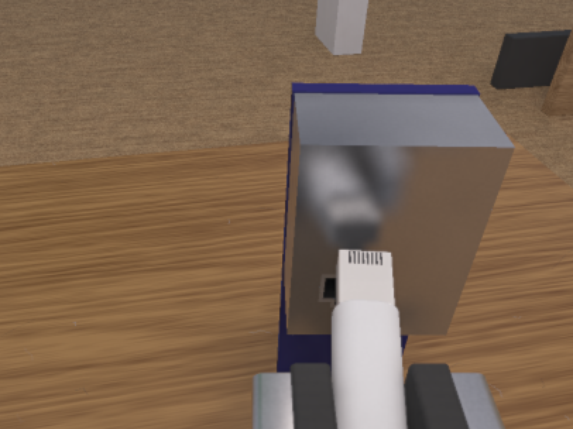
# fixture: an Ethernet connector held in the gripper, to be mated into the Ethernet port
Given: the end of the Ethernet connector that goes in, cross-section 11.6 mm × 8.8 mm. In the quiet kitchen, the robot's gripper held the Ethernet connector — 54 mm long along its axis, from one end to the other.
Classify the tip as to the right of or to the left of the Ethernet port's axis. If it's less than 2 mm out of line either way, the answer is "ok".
right
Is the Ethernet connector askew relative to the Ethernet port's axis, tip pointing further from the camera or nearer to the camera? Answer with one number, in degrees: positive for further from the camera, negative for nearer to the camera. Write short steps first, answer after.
If it were straight, the Ethernet connector would be seen about 40° from end-on
It's seen about 51° from end-on
Its rear end leans 51 - 40 = 11° further from the camera, so its tip points nearer to the camera
Answer: -11
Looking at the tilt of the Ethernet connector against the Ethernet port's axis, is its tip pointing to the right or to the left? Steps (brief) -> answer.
Tip at (363, 259)
30 mm back along its center line: (366, 375)
If it were straight, that would be at (384, 356)
The difference has a component of 20.9 px to the left
At about 5.15 px/mm, that's 20.9 / 5.15 = 4.1 mm
Its rear end leans asin(4.1 / 30) = 8° that way, so its tip points to the right
Answer: right
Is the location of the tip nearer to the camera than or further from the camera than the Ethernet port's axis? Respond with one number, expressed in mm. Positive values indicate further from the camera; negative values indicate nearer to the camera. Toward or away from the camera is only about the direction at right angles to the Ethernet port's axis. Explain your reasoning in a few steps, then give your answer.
Tip at (363, 259), Ethernet port at (347, 288)
Gap along the axis ≈ 5.3 mm
Pushed straight in, it lands at (359, 245)
Its miss has a component of 39.3 px nearer to the camera
Scale that way ≈ 3.08 px/mm
Offset = 39.3 / 3.08 = 12.8 mm
Answer: -12.8
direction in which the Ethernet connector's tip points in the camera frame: [0.08, -0.84, 0.54]
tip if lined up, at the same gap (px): (350, 302)
